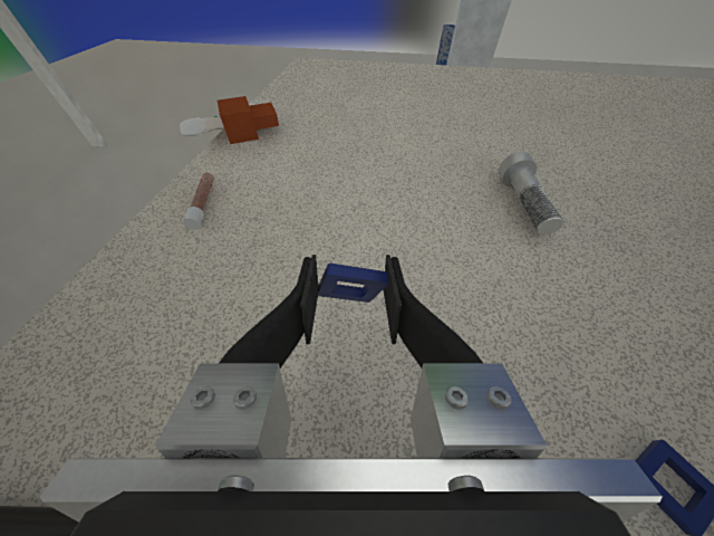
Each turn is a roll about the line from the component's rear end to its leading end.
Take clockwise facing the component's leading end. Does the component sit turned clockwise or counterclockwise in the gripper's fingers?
Counterclockwise
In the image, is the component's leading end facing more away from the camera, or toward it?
Away
